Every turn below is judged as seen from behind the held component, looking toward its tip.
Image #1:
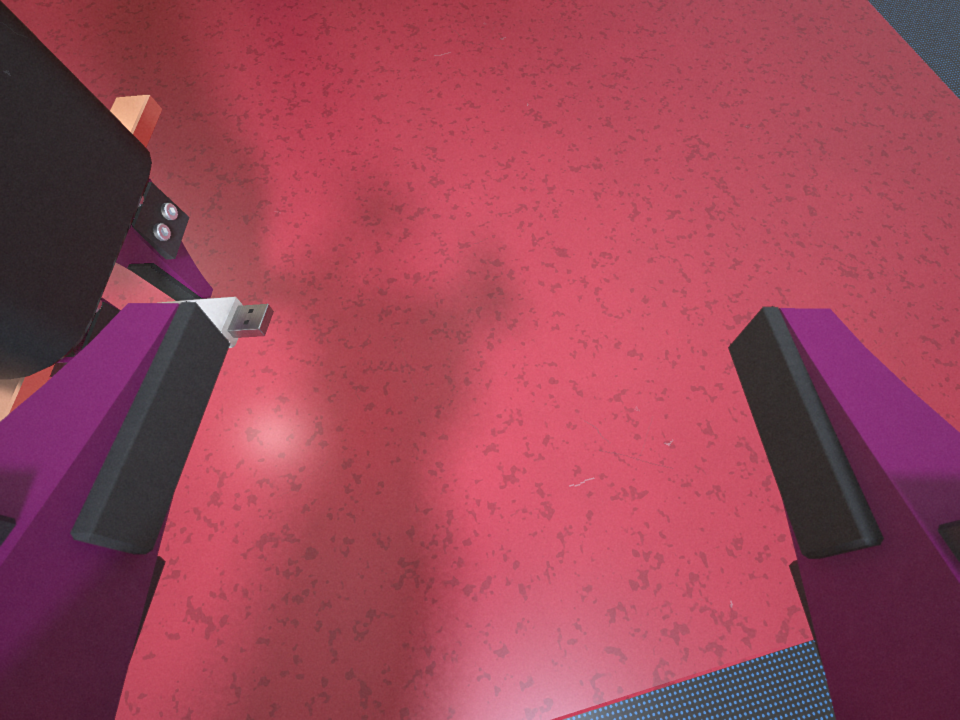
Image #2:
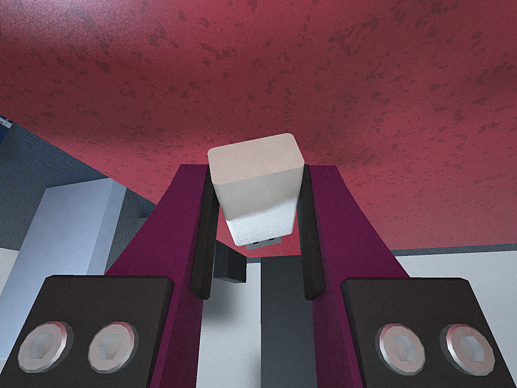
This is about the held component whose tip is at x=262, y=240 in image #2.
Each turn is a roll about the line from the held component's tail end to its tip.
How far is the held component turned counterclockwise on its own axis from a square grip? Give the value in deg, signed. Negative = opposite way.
13.1
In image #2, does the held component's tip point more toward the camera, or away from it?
Away
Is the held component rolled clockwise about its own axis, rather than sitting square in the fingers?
No
